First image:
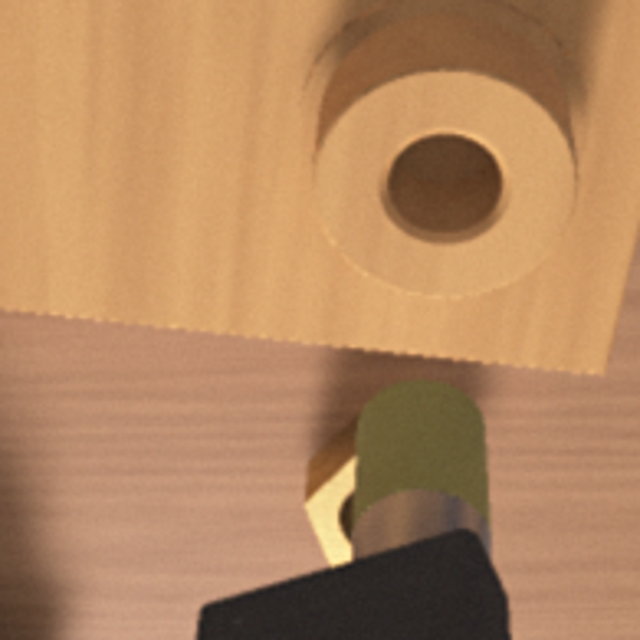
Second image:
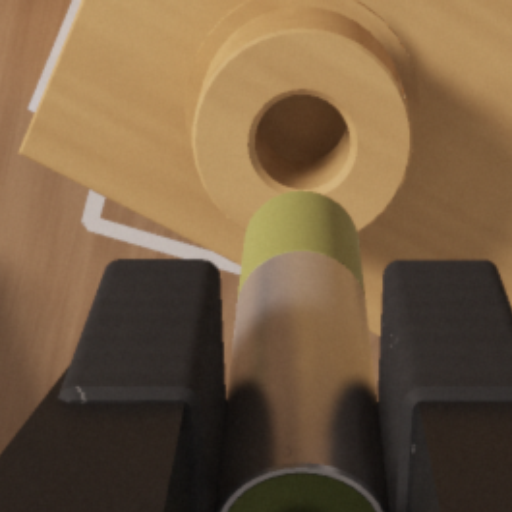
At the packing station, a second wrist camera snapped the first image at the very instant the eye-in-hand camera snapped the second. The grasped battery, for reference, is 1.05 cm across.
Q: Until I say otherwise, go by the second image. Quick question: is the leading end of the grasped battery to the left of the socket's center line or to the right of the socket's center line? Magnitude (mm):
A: 0.1 mm left
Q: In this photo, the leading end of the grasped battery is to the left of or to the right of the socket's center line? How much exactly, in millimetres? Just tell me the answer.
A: 0.1 mm left
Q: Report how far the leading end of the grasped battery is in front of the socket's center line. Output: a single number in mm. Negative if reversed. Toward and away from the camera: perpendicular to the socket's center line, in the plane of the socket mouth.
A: 2.7
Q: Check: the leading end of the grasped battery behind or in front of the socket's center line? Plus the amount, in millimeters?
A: 2.7 mm in front
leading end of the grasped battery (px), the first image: (421, 428)
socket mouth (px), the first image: (445, 188)
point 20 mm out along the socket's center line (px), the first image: (448, 299)
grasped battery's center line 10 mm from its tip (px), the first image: (421, 509)
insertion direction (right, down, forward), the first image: [0.01, -0.52, 0.86]
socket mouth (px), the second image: (302, 145)
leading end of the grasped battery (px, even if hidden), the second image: (301, 244)
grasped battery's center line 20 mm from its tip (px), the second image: (301, 347)
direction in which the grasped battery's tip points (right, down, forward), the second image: [-0.01, -0.56, 0.83]
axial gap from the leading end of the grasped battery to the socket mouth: 37.3 mm
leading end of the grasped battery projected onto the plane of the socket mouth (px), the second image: (301, 122)
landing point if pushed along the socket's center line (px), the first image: (420, 197)
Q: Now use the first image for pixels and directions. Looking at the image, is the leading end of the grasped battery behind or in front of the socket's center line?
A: behind
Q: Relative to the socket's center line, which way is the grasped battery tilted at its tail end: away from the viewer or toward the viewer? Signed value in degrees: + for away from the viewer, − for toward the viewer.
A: 0
